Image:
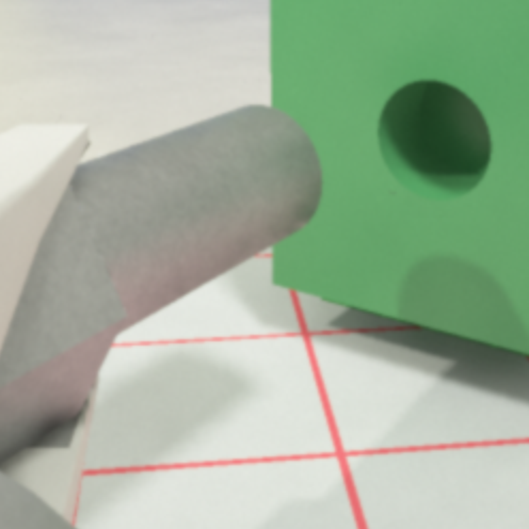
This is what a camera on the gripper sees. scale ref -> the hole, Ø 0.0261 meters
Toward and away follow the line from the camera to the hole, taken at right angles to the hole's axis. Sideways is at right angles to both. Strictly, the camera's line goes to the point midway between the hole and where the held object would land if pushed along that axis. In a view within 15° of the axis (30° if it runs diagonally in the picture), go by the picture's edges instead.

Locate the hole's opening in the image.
[432, 140]

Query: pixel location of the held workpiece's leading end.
[270, 168]

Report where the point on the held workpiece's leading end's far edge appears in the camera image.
[231, 188]

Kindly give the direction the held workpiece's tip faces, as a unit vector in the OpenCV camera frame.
[0.54, -0.15, 0.82]

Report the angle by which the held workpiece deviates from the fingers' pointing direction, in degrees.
34

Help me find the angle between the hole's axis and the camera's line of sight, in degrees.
29

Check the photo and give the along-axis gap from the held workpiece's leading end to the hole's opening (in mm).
35

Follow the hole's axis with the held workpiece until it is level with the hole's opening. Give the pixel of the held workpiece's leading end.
[359, 127]

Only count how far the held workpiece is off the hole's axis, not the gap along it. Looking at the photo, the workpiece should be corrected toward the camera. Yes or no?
Yes

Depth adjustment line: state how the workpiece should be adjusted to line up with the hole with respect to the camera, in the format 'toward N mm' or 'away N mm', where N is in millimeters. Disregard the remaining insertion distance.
toward 15 mm
